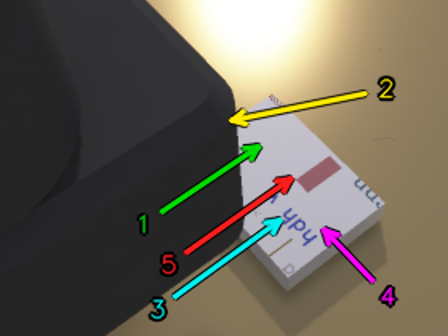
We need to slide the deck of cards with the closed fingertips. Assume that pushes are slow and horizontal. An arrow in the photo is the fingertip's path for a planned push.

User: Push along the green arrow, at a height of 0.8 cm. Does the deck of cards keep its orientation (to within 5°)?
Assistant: No
